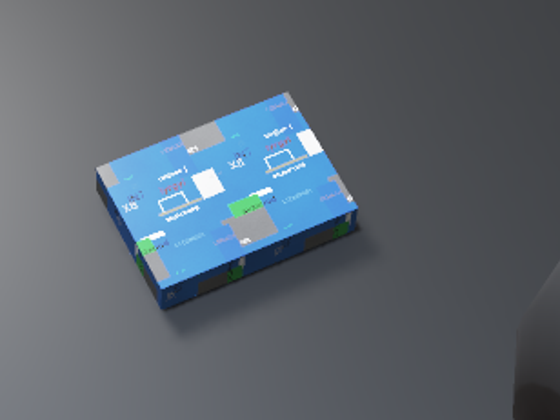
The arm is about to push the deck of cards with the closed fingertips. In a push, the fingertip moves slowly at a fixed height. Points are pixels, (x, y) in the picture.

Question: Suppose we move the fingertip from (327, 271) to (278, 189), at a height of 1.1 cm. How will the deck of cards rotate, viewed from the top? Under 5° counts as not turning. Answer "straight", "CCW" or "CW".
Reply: CCW
